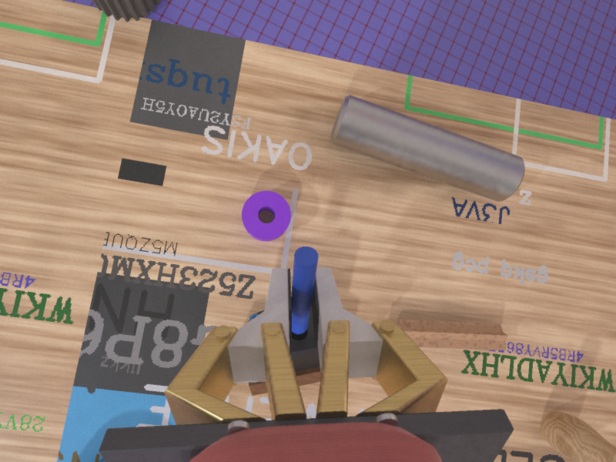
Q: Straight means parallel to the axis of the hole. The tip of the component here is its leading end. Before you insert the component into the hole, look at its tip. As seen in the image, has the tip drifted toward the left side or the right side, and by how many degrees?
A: The left side, 3 degrees
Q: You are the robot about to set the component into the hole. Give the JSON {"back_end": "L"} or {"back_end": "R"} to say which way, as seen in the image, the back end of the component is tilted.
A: {"back_end": "R"}
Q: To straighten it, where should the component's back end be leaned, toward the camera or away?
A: It should be leaned toward the camera.
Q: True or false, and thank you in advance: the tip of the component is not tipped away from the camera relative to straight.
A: True
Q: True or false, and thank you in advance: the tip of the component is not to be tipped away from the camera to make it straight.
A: False
